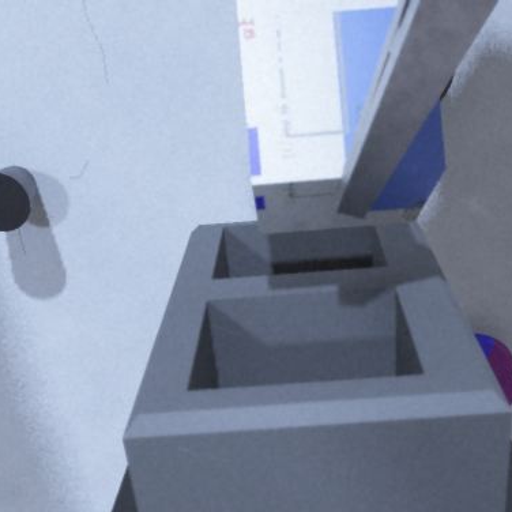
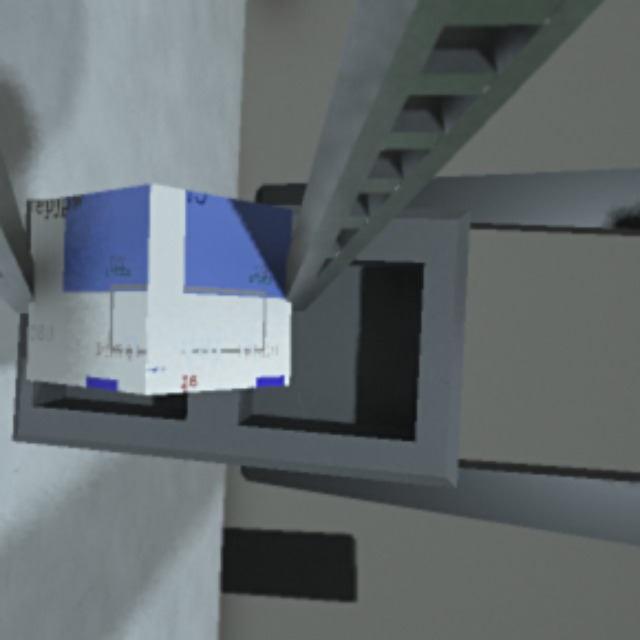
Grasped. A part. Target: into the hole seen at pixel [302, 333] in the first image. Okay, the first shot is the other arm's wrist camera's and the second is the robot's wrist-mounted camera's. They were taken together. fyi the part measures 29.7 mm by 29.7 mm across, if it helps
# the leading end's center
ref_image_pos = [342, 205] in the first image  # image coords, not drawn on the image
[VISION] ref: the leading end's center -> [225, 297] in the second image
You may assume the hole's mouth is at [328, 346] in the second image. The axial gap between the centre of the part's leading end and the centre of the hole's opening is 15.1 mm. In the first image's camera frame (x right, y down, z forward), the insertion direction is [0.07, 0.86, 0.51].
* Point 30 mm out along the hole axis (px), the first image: [288, 140]
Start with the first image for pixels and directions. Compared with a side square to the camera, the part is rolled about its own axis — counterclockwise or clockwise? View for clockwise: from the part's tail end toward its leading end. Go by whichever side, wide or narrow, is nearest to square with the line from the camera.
Counterclockwise
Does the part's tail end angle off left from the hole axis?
Yes
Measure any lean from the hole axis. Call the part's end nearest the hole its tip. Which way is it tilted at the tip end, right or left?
right
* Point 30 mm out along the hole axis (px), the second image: [318, 352]
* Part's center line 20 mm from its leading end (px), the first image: [332, 90]
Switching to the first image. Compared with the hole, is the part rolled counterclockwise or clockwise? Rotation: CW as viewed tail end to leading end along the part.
Counterclockwise
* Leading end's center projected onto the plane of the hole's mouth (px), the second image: [239, 299]
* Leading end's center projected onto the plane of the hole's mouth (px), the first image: [345, 288]
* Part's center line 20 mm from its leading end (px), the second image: [144, 292]
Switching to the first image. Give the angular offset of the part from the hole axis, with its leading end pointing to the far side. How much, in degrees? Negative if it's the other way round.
-32
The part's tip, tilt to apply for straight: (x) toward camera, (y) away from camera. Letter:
y
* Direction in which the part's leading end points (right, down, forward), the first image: [0.08, 1.00, -0.02]
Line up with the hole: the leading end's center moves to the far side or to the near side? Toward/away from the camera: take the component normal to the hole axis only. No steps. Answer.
Near side
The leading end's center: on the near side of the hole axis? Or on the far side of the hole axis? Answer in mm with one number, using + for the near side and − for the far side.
-18.2
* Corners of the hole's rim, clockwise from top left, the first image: [206, 300], [395, 286], [424, 374], [186, 391]
